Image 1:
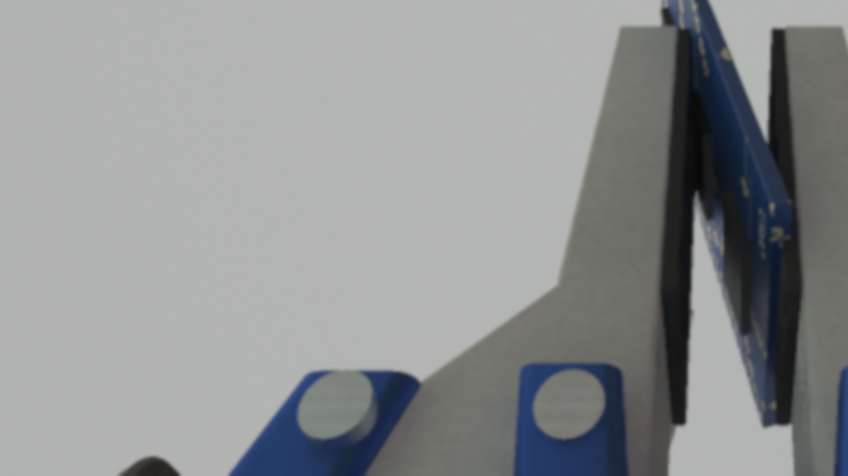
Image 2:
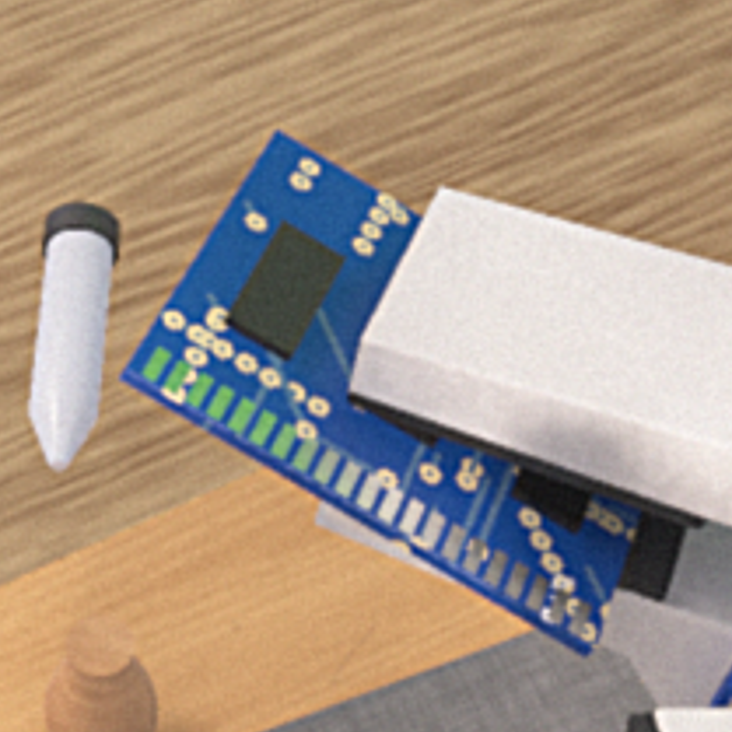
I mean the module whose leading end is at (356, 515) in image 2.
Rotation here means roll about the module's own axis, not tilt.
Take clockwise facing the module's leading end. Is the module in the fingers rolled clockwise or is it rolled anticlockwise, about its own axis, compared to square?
Clockwise
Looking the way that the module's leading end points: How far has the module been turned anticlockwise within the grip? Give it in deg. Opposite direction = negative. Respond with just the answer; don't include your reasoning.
15
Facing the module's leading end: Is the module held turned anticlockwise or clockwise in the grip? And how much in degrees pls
15 deg clockwise
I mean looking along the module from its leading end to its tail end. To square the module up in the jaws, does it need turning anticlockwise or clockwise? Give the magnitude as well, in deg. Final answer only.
15 deg anticlockwise
